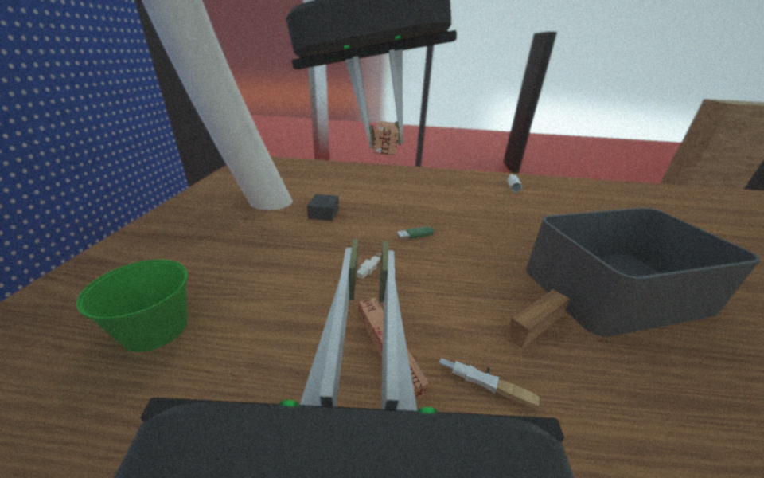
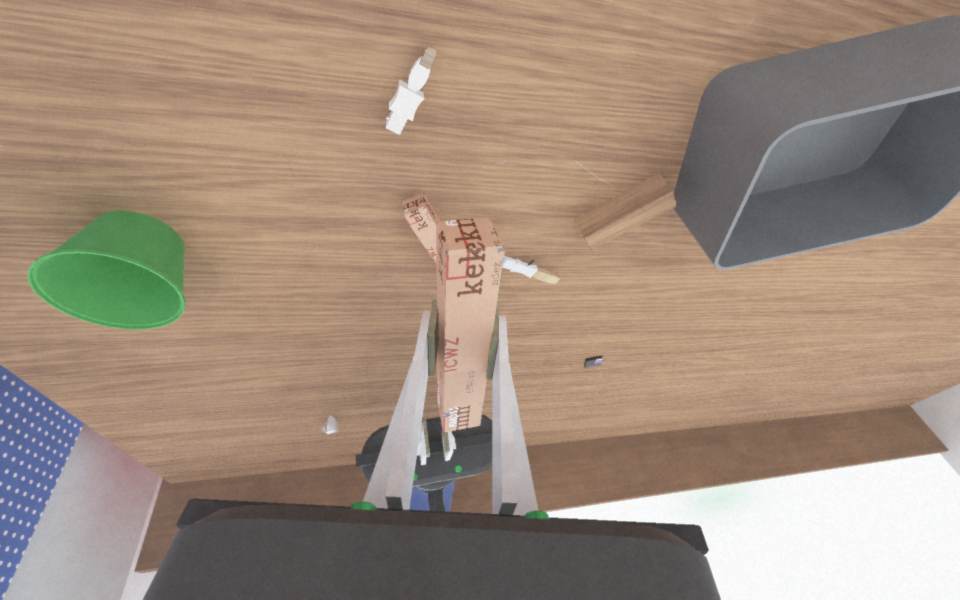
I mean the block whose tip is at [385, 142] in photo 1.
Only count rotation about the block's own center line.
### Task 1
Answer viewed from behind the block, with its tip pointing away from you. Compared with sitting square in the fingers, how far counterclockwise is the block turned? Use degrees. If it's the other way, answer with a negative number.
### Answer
15
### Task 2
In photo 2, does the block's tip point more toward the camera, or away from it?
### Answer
Away
